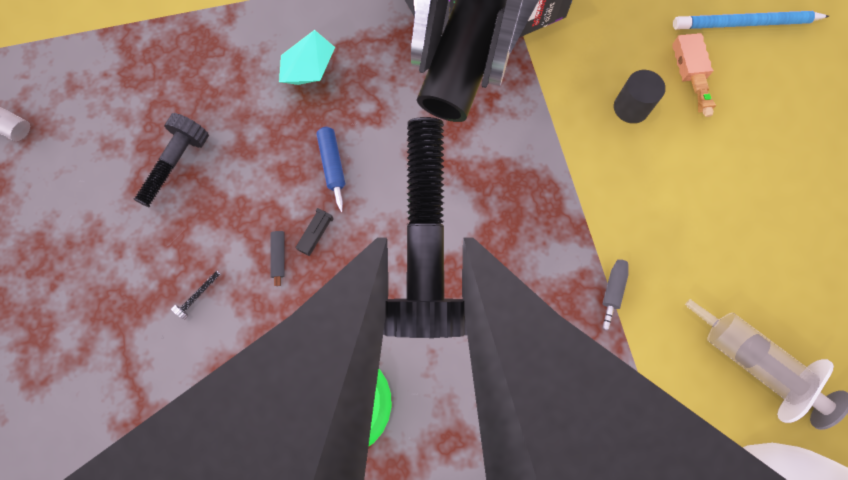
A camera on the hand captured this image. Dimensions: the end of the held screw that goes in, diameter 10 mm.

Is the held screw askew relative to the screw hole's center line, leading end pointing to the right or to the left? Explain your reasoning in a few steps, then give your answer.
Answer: Leading end at [425, 121]
50 mm back along its center line: [425, 312]
If it were straight, that would be at [355, 300]
The difference has a component of 70.5 px to the right
At about 3.92 px/mm, that's 70.5 / 3.92 = 18.0 mm
Its rear end leans asin(18.0 / 50) = 21° that way, so its leading end points to the left
So: Left
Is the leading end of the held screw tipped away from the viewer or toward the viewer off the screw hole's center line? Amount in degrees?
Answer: Toward, 2°
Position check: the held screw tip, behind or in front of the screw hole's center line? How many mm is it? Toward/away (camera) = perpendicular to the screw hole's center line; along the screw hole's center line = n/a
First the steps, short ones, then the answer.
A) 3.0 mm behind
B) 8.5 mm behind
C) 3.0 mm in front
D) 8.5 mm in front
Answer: Leading end at [425, 121], screw hole at [441, 109]
Gap along the axis ≈ 1.8 mm
Pushed straight in, it lands at [427, 115]
Its miss has a component of 11.4 px away from the viewer
Scale that way ≈ 1.34 px/mm
Offset = 11.4 / 1.34 = 8.5 mm
So: B
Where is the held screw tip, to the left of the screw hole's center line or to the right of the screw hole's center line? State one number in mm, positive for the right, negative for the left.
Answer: -2.6
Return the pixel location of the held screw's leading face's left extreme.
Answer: [407, 121]
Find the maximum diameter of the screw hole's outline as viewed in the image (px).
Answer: 41 px
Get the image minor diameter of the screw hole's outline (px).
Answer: 15 px
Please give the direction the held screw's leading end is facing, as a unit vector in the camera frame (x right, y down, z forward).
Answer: [0.00, -1.00, 0.08]
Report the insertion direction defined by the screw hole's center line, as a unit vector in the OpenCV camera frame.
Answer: [0.35, -0.93, 0.14]
